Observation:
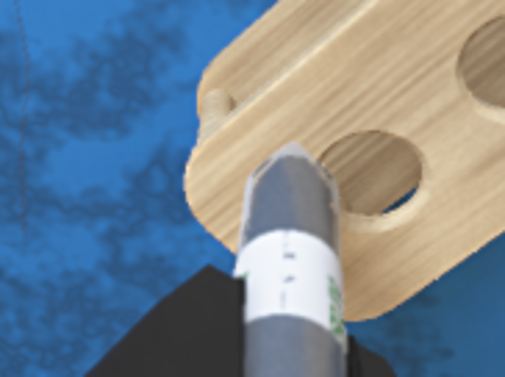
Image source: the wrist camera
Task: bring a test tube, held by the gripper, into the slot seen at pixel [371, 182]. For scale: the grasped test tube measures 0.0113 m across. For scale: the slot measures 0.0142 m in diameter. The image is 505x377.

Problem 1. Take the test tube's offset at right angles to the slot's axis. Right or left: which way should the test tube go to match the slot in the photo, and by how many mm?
Right, 10 mm

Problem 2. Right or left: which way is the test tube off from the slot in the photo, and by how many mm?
Left, 10 mm

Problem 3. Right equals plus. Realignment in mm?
10 mm

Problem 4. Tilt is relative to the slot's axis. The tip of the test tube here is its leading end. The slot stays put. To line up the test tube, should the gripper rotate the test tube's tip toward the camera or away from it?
Rotate the tip 1.6° toward the camera.

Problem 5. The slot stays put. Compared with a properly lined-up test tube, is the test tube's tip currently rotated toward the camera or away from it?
The tip is rotated 1.6° away from the camera.

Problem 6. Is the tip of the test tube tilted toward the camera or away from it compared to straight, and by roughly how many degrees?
Away from the camera, 1.6°

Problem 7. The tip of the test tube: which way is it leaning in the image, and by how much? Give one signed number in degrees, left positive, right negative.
-2.0°

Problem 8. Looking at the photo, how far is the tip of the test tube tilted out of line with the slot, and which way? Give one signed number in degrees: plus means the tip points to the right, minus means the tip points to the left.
2.0°

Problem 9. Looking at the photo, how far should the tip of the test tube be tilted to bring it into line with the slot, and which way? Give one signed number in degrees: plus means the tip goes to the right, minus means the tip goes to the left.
-2.0°

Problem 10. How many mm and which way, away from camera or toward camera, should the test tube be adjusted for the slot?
8 mm away from the camera.

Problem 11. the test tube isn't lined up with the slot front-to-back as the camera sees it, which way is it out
forward, toward the camera
